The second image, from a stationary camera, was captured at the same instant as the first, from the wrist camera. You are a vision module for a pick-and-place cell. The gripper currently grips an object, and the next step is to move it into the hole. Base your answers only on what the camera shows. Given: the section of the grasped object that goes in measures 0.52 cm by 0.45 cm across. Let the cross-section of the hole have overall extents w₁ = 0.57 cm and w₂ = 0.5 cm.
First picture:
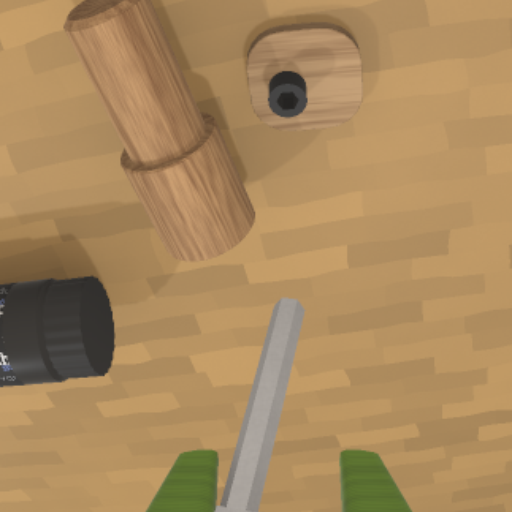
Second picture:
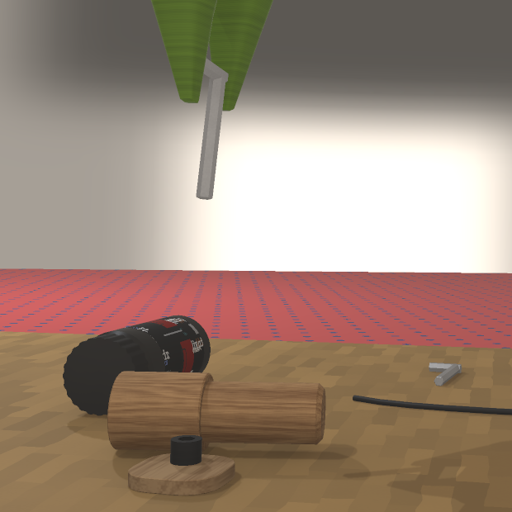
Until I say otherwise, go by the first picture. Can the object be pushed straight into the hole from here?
Not yet. Swing the object's rear end 11 deg to the right, pivoting on its tip. Turn it 6 deg anticlockwise, as seen from its rear end. Move the object 4 mm further from the camera. Then push it straight in.
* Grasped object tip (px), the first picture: x=289, y=306
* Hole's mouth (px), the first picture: x=287, y=101
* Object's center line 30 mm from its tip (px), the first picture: x=252, y=455
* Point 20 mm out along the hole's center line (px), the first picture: x=288, y=143
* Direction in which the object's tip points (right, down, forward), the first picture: [0.18, -0.69, 0.70]
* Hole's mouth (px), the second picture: x=186, y=438
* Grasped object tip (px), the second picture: x=204, y=198
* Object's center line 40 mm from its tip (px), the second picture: x=217, y=79
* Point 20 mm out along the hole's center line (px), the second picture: x=188, y=375
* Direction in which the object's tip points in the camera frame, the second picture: [-0.06, 0.98, -0.21]
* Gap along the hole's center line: 77 mm
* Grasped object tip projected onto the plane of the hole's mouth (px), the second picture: x=197, y=439
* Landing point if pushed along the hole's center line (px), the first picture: x=286, y=87
